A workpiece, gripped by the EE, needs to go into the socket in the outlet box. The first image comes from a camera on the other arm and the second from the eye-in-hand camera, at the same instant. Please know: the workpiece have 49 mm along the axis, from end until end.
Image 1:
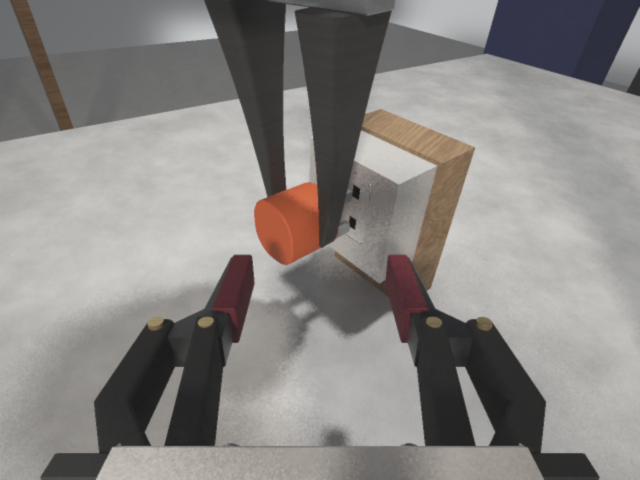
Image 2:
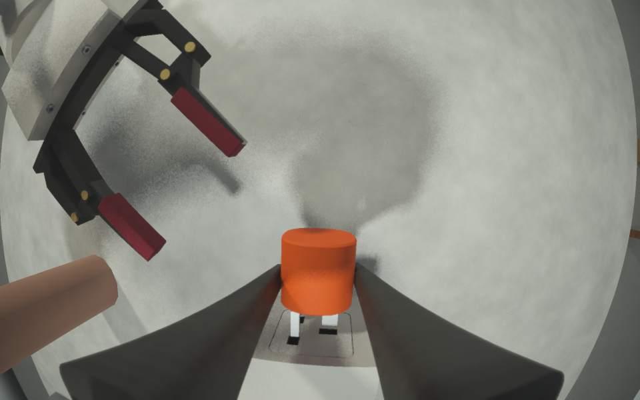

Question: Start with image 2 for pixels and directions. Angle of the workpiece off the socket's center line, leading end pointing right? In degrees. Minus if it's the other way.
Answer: 0

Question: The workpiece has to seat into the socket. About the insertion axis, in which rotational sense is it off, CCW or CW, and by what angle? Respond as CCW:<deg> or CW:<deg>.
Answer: CCW:2

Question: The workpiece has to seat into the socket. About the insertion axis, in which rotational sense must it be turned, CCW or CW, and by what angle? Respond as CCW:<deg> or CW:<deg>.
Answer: CW:2

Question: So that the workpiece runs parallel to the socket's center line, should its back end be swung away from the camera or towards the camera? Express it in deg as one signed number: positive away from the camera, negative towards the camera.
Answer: +1

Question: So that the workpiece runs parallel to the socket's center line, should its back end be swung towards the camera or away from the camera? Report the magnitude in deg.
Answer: 1 deg away

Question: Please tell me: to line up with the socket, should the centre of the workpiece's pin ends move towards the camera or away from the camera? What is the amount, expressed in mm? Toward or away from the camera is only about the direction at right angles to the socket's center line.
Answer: 0.8 mm towards
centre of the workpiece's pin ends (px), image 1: (337, 204)
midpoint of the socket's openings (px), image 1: (343, 201)
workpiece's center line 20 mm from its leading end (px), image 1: (312, 215)
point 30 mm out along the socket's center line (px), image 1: (305, 218)
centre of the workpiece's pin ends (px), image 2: (315, 323)
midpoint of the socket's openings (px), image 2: (314, 330)
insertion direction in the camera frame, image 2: [-0.04, 1.00, 0.06]
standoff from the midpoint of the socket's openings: 4.0 mm
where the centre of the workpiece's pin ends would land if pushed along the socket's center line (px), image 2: (315, 330)
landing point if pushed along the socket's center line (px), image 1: (342, 202)
